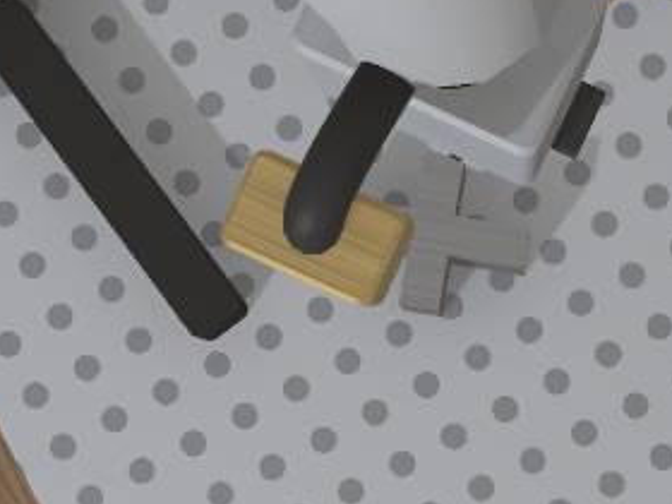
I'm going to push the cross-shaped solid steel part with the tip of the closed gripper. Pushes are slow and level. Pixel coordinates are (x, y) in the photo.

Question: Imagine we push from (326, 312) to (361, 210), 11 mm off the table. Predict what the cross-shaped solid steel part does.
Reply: It slides, and turns clockwise by about 30° (seen from above).
